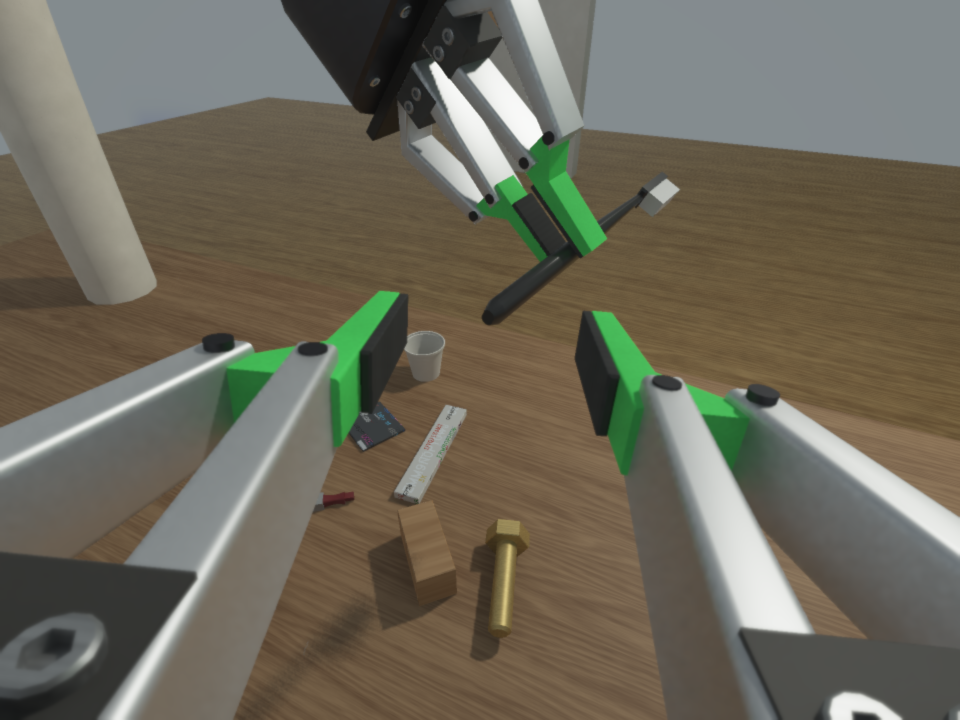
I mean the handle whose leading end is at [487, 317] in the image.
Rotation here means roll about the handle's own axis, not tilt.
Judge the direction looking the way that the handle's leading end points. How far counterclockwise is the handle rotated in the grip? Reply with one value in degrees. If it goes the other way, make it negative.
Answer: -17

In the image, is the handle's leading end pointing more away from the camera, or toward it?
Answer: Toward
